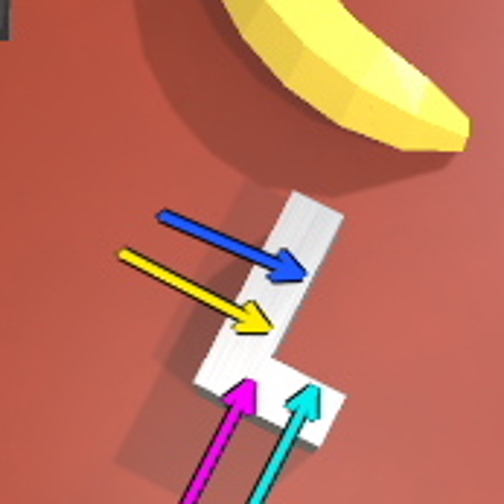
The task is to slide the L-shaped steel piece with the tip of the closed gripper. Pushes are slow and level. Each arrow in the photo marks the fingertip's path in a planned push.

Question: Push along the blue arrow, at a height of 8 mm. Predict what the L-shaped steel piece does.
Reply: It slides, and turns clockwise by about 30° (seen from above).
